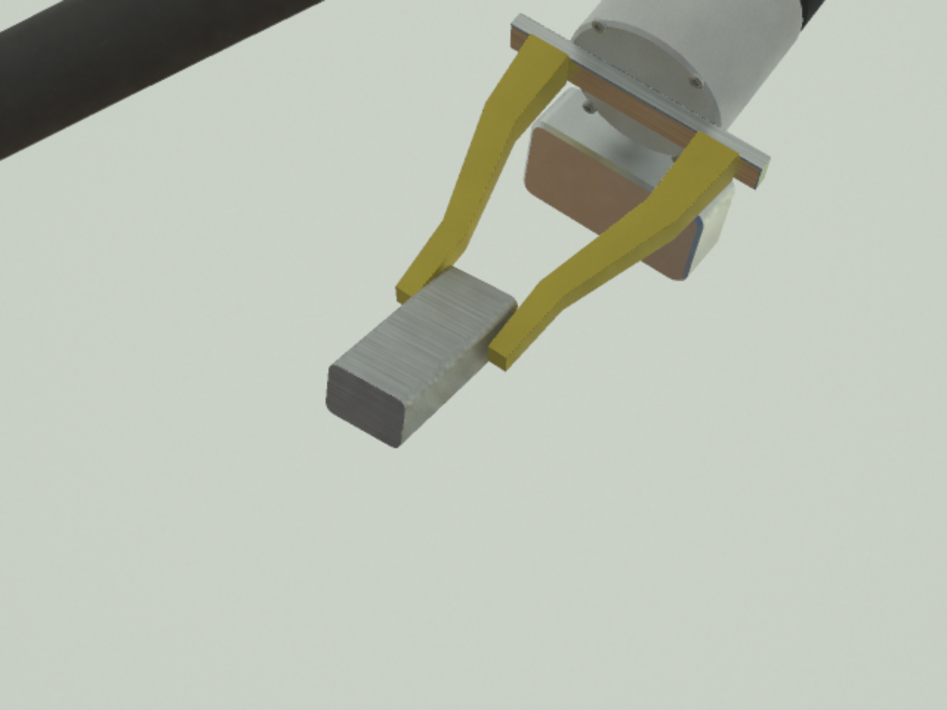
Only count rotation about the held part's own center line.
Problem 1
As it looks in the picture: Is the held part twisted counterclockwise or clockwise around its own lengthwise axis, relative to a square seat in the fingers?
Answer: counterclockwise

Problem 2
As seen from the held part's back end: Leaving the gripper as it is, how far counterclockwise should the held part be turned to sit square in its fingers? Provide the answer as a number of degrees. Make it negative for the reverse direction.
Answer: +7
